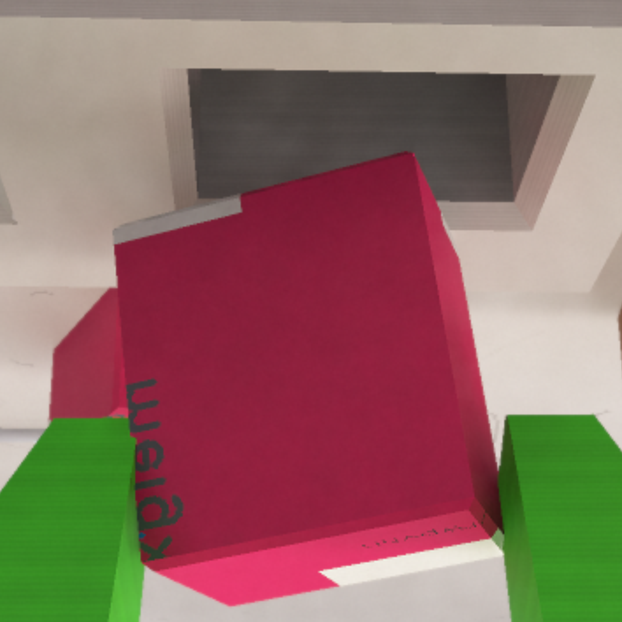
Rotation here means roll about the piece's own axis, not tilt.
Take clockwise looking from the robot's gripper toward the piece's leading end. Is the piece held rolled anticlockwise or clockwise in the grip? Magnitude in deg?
15.6° anticlockwise
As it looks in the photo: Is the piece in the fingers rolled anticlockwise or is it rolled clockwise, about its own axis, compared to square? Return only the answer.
Anticlockwise
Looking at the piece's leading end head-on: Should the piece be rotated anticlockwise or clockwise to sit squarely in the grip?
Anticlockwise
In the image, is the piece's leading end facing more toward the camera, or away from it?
Away
